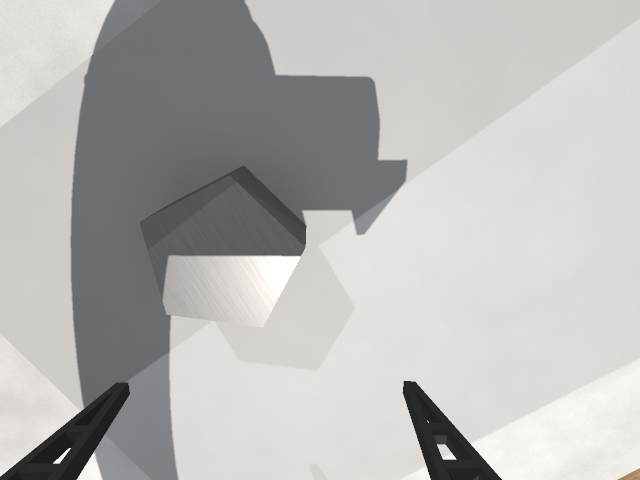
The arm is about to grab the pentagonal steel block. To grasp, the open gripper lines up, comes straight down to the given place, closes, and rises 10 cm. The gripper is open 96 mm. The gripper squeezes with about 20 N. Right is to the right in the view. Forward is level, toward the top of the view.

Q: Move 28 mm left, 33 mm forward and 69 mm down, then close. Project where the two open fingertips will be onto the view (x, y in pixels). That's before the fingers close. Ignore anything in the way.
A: (123, 238) and (319, 240)

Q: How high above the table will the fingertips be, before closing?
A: 24 mm

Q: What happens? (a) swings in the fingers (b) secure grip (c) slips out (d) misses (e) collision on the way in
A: b
